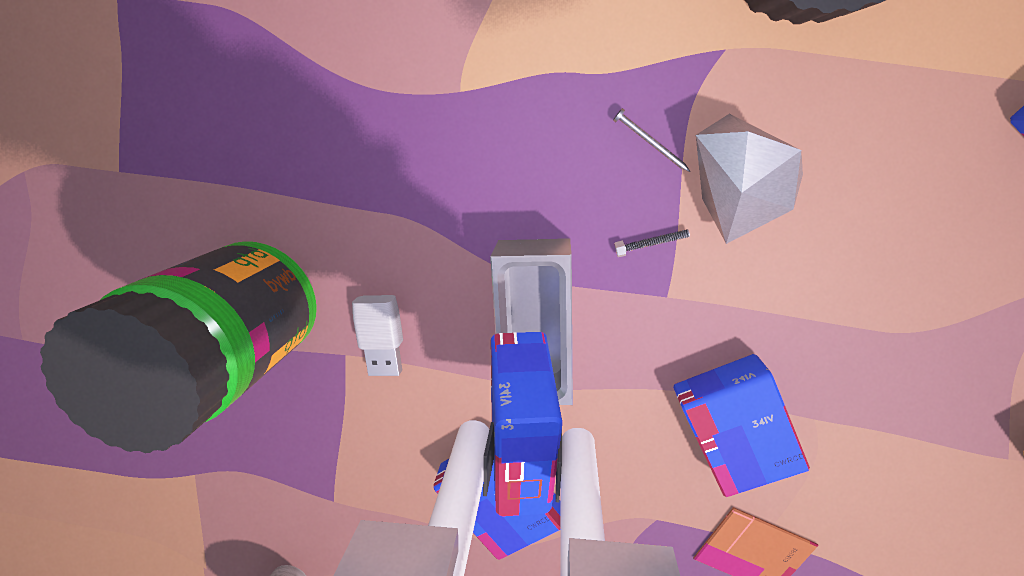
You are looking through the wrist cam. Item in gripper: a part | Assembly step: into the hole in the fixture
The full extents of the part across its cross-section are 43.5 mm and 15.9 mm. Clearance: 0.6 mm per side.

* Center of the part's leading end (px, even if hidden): [516, 382]
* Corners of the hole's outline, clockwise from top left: [503, 268], [559, 267], [561, 395], [510, 395]
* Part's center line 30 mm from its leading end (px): [526, 470]
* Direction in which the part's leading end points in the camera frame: [-0.08, -0.61, 0.79]
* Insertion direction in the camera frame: [0.08, -0.33, 0.94]
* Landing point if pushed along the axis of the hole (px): [519, 366]
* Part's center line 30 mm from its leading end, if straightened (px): [507, 443]
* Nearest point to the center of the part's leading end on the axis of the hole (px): [531, 349]
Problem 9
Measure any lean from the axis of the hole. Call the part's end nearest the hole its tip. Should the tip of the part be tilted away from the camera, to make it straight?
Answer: Yes
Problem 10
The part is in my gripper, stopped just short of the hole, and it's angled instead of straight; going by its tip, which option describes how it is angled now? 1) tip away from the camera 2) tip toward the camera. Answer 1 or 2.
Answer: 2
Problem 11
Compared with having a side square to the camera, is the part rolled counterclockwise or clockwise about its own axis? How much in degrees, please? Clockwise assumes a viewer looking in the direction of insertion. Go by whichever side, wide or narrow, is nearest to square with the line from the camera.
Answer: Clockwise, 6°
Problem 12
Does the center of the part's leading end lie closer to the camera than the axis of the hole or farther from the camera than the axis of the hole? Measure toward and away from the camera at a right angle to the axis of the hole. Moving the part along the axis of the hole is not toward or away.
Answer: Farther
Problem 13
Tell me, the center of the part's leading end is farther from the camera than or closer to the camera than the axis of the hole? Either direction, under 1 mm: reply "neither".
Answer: Farther
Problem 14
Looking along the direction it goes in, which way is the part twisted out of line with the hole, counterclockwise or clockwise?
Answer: It's twisted 4° clockwise out of line.
